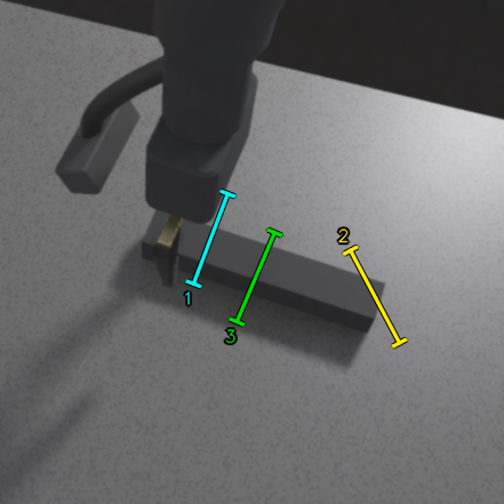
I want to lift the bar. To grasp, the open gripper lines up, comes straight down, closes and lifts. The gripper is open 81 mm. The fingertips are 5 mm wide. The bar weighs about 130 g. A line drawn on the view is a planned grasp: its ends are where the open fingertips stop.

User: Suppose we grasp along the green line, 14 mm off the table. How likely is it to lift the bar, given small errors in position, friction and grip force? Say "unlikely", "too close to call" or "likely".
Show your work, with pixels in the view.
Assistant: Open fingertips: (236, 321) and (274, 232)
Way in: clear.
The fingers overlap it by 12 mm from their tips.
Width at the pads: 31 mm
Once gripped, the pads press on it head-on.
Weight: about 130 g
Center of mass: (260, 270), 1 mm horizontally from the middle of where it's gripped
The pads can hold that.
Answer: likely
